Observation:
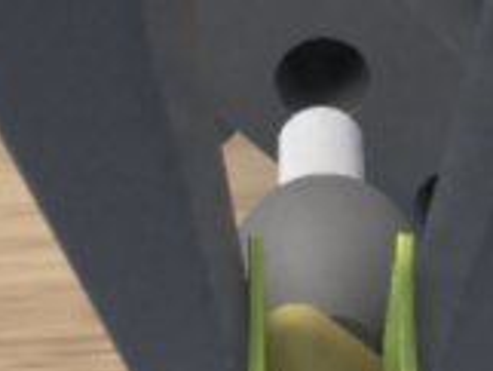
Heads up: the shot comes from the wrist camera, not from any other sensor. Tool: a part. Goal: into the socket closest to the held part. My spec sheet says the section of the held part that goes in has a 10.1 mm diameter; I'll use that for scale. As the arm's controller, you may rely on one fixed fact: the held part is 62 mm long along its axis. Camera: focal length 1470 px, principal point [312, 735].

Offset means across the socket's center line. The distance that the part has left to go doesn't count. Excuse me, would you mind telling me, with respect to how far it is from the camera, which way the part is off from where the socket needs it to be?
Too far from the camera
